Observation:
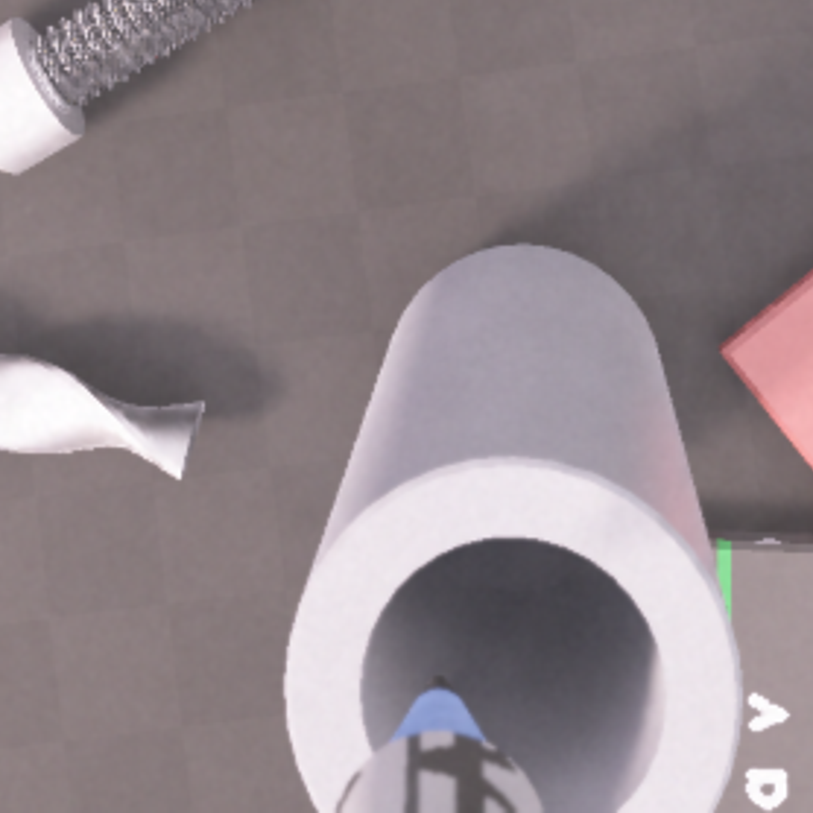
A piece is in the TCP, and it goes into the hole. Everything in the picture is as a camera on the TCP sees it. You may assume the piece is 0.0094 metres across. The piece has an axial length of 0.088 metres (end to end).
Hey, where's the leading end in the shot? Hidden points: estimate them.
(438, 684)
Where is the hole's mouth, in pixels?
(512, 693)
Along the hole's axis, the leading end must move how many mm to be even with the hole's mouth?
7 mm
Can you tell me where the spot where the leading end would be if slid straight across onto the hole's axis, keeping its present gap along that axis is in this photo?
(510, 745)
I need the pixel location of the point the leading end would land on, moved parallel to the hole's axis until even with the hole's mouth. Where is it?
(444, 636)
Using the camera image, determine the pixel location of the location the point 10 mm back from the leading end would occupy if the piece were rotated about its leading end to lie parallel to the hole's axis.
(428, 764)
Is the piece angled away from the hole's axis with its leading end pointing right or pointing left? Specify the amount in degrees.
Left, 3°
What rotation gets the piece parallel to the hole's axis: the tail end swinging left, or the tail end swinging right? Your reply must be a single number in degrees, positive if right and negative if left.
-3
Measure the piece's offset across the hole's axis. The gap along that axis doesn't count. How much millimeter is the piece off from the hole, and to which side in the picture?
4 mm to the left
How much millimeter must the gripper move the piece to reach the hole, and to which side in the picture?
4 mm to the right
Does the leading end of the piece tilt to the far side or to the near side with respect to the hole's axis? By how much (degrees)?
Far side, 2°
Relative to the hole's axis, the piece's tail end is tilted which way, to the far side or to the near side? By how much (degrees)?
Near side, 2°
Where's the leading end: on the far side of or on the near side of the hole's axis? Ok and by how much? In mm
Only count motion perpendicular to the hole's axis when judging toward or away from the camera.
Near side, 3 mm
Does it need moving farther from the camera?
Yes.
